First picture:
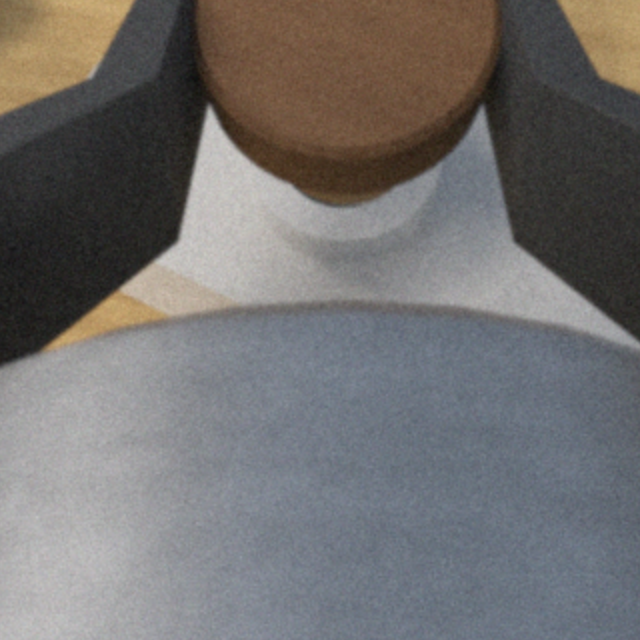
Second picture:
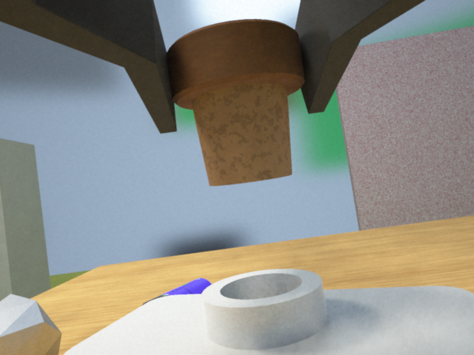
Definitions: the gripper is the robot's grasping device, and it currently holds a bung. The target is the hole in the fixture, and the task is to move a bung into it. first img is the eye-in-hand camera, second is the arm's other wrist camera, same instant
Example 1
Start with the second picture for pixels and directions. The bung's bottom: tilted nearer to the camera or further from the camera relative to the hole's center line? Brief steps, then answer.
If it were straight, the bung would be seen about 92° from end-on
It's seen about 87° from end-on
Its top leans 92 - 87 = 5° nearer to the camera, so its bottom points further from the camera
Final answer: Further
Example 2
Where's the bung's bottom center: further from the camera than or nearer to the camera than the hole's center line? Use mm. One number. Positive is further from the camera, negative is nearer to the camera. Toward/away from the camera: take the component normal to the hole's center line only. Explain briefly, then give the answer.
The second picture: bottom at (250, 179), hole at (260, 284)
The first picture: bottom at (345, 127), hole at (344, 141)
Let g be the gap along the axis, d the offset away from the second picture's camera, and s the offset to the right in the second picture
s ≈ 1.6 mm
In the second picture it looks 28.7 mm out along the axis: 0.96 g + 0.27 d = 28.7
In the first picture it looks 2.2 mm out along the axis: 0.44 g + 0.89 d - 0.09 s = 2.2
Solving: g = 33.9 mm, d = -14.1 mm
Final answer: -14.1
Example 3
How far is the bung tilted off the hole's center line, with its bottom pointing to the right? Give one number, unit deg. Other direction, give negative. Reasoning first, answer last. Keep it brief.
Bottom at (250, 179)
30 mm back along its center line: (235, 75)
If it were straight, that would be at (235, 78)
The difference has a component of 1.0 px to the right
At about 3.49 px/mm, that's 1.0 / 3.49 = 0.3 mm
Its top leans asin(0.3 / 30) = 1° that way, so its bottom points to the left
Final answer: -1
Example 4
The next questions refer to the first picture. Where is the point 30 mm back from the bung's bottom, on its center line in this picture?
(345, 34)
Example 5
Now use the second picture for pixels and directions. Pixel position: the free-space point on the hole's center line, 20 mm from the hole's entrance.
(251, 223)
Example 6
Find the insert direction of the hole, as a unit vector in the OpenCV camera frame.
[0.15, 0.99, -0.05]
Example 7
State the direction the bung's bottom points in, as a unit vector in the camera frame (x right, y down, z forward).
[0.14, 0.99, 0.04]
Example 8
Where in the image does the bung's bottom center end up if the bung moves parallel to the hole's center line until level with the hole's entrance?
(268, 298)
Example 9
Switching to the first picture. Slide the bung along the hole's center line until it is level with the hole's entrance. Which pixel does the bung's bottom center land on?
(345, 212)
